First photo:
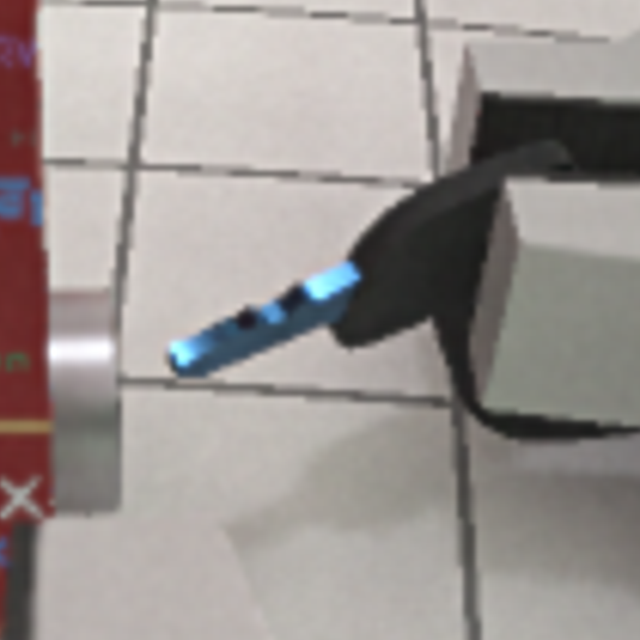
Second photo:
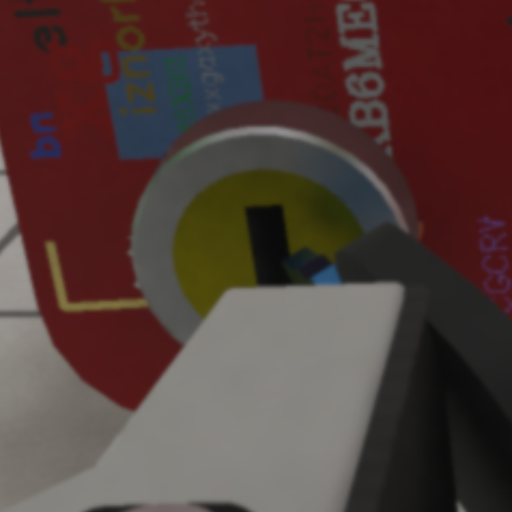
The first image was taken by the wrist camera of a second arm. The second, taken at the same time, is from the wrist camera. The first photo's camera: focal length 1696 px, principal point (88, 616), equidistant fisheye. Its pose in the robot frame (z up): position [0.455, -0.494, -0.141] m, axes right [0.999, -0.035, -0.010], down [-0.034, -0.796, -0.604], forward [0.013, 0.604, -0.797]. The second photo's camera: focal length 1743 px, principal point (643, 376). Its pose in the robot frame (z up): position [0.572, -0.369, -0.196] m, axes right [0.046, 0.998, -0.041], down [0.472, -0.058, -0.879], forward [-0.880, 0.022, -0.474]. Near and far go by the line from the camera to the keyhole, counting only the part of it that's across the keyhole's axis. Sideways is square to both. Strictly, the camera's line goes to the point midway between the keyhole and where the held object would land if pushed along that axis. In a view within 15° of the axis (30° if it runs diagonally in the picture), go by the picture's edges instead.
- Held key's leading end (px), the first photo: (173, 362)
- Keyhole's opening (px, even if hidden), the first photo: (116, 400)
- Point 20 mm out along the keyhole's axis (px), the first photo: (346, 394)
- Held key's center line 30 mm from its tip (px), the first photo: (444, 249)
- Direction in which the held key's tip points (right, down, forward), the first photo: [-0.87, 0.41, -0.28]
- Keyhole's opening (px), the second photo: (272, 260)
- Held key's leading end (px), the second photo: (300, 267)
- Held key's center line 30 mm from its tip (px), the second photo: (501, 452)
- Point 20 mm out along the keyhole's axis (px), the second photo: (224, 399)
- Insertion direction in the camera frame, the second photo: [-0.05, -0.47, 0.88]
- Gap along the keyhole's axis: 5.1 mm
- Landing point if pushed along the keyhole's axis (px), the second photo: (310, 236)
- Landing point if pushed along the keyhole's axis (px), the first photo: (115, 363)

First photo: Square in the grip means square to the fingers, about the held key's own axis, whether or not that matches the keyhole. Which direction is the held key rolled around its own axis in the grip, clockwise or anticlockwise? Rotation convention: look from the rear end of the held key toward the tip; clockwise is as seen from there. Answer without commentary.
Anticlockwise

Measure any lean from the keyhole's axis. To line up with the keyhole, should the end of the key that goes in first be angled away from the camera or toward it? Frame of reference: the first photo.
away

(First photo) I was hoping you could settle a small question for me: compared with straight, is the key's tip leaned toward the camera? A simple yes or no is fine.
Yes

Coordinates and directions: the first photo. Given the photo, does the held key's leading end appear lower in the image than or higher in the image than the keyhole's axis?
Higher

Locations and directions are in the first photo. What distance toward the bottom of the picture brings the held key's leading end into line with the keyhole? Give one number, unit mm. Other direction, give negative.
3.2

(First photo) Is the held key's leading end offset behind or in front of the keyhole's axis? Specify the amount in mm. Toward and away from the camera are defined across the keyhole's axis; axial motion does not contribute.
Behind, 0.8 mm

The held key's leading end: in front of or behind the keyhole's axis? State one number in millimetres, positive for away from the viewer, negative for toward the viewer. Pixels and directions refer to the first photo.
0.8

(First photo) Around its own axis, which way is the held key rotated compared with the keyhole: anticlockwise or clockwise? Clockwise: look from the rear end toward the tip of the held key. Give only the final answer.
Anticlockwise
